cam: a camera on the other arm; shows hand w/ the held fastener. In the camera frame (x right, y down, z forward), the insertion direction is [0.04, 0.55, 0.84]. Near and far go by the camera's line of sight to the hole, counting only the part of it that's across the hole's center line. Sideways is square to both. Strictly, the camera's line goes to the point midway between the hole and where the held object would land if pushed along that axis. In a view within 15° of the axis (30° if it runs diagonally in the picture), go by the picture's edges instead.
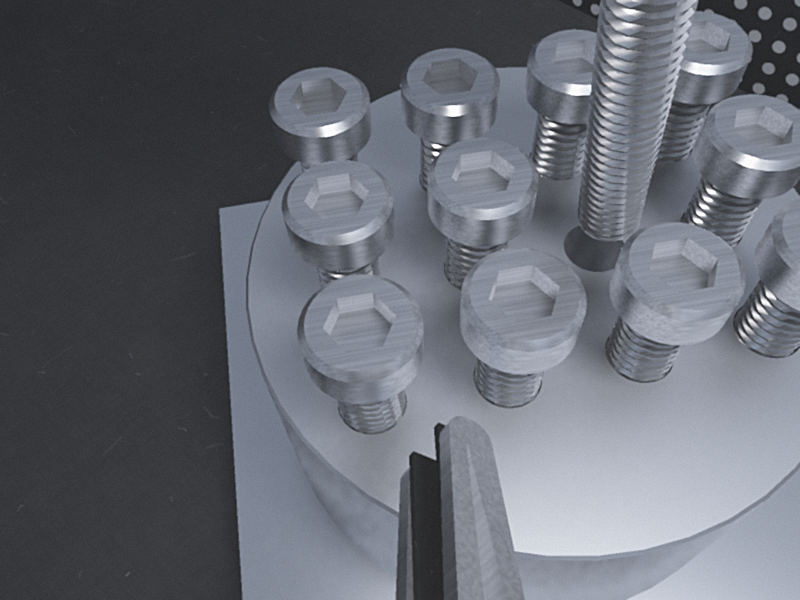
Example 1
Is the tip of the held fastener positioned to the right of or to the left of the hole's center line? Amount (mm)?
Right, 1.3 mm
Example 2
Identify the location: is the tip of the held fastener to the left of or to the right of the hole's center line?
Right
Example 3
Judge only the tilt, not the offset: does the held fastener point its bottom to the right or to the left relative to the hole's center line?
Right
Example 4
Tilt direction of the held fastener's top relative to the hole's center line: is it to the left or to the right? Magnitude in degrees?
Left, 3.9°
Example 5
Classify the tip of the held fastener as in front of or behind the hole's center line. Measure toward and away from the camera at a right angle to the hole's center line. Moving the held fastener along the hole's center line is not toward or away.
Behind
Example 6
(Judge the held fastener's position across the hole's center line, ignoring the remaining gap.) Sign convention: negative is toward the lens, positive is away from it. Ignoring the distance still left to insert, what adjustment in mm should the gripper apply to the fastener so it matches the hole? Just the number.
-1.6
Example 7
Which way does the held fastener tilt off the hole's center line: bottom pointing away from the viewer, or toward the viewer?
Away
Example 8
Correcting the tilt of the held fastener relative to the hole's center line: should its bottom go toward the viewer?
Yes
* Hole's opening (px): (594, 247)
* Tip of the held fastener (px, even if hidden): (608, 216)
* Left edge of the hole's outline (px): (564, 238)
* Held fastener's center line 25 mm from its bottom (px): (617, 170)
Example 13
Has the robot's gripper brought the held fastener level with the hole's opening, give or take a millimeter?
No
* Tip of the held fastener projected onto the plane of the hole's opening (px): (599, 244)
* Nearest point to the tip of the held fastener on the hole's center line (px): (603, 219)
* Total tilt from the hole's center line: 10.6°
